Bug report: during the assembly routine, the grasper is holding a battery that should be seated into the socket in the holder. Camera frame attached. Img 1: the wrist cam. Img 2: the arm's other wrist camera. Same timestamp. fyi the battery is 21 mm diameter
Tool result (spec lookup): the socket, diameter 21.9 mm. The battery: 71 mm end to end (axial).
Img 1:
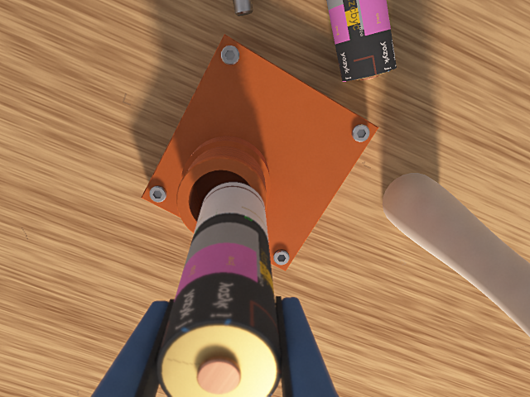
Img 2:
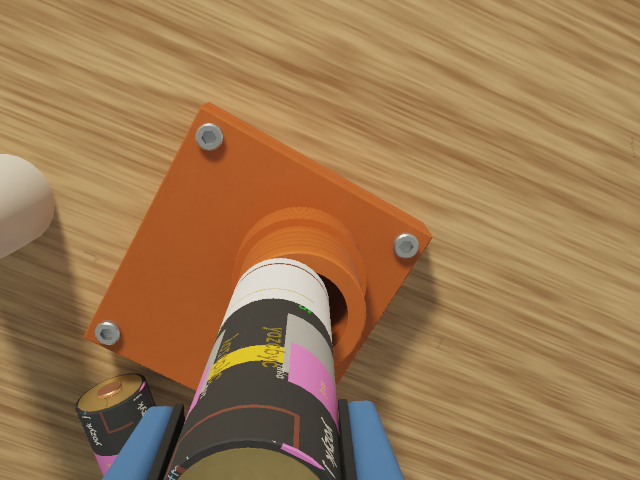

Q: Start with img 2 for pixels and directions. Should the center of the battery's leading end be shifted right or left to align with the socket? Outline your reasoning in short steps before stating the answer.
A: Leading end at (280, 304), socket at (298, 316)
Gap along the axis ≈ 0.6 mm
Pushed straight in, it lands at (281, 302)
Its miss has a component of 18.3 px left
Scale that way ≈ 4.55 px/mm
Offset = 18.3 / 4.55 = 4.0 mm
So: right

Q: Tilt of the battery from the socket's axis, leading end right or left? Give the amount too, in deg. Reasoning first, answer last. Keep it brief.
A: Leading end at (280, 304)
50 mm back along its center line: (263, 427)
If it were straight, that would be at (268, 442)
The difference has a component of 5.4 px left
At about 7.15 px/mm, that's 5.4 / 7.15 = 0.8 mm
Its rear end leans asin(0.8 / 50) = 1° that way, so its leading end points right
So: 1° right

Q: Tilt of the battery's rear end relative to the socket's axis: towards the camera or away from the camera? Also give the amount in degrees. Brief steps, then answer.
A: If it were straight, the battery would be seen about 23° from end-on
It's seen about 20° from end-on
Its rear end leans 23 - 20 = 3° towards the camera, so its leading end points away from the camera
So: 3° towards

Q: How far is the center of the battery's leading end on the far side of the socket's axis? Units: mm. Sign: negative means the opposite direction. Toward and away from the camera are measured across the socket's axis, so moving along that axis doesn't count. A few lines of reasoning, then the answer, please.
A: Img 2: leading end at (280, 304), socket at (298, 316)
Img 1: leading end at (233, 211), socket at (221, 202)
Let g be the gap along the axis, d the offset away from img 2's camera, and s the offset to the right in img 2
s ≈ -4.0 mm
In img 2 it looks -2.6 mm out along the axis: 0.41 g + 0.91 d + 0.03 s = -2.6
In img 1 it looks 2.2 mm out along the axis: 0.32 g - 0.93 d + 0.18 s = 2.2
Solving: g = 0.5 mm, d = -3.0 mm
So: -3.0
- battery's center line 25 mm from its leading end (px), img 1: (230, 247)
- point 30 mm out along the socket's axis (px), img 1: (213, 238)
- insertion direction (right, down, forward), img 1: [-0.03, -0.29, 0.96]
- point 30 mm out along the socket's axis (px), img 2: (297, 386)
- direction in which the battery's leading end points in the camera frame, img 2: [-0.01, -0.24, 0.97]
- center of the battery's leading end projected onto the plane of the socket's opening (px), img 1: (233, 211)

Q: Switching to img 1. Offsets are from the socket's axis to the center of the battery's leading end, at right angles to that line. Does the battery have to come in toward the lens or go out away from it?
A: in
